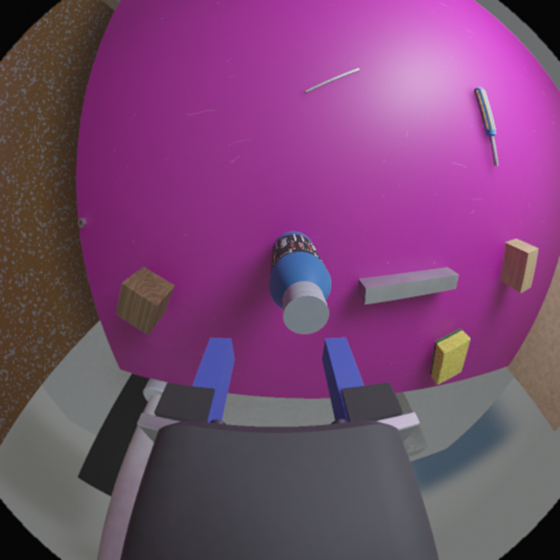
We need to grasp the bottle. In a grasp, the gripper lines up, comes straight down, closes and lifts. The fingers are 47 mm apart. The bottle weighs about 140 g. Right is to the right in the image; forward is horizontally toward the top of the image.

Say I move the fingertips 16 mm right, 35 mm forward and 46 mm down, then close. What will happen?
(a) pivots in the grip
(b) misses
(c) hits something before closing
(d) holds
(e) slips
b

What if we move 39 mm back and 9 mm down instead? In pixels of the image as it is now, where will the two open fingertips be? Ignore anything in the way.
[242, 382] and [313, 382]

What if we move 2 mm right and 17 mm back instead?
[239, 370] and [322, 369]

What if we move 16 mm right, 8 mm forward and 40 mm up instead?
[257, 404] and [381, 396]

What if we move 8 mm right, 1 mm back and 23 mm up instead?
[242, 384] and [346, 382]

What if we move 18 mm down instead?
[238, 328] and [317, 328]

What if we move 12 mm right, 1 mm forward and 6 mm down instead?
[256, 340] and [342, 338]

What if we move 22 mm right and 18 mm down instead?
[275, 328] and [353, 327]

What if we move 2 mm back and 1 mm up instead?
[233, 353] and [322, 353]
